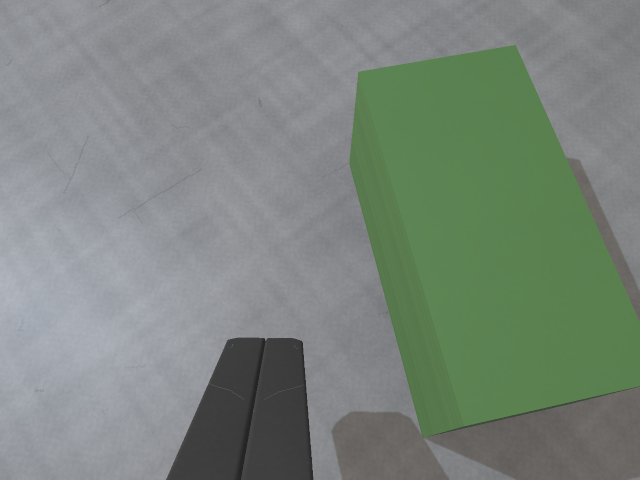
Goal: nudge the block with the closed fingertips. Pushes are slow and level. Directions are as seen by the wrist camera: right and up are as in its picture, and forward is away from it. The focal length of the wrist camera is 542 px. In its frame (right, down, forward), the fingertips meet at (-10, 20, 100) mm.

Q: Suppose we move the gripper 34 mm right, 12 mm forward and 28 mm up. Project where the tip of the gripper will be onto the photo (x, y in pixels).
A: (439, 205)

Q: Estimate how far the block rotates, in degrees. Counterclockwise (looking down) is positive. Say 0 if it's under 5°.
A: -9

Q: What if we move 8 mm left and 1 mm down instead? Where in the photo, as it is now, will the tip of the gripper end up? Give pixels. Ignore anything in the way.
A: (222, 353)

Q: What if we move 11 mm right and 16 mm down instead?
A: (326, 440)

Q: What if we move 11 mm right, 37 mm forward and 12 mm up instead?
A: (324, 271)
